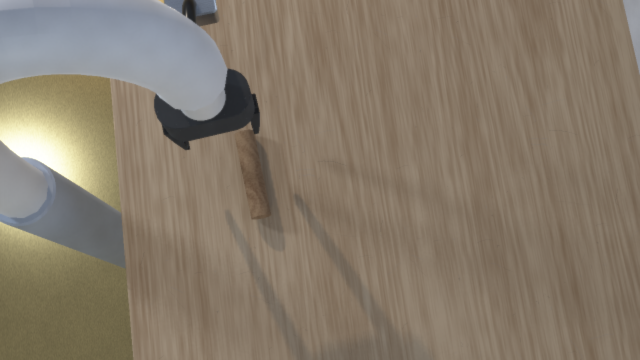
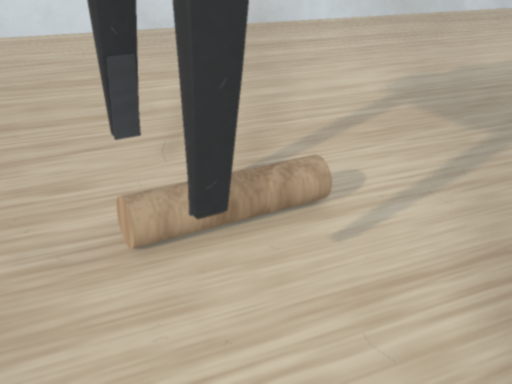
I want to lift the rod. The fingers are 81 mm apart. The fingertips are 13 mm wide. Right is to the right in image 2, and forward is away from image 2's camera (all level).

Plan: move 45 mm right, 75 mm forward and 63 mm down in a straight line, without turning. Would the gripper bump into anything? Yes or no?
Yes
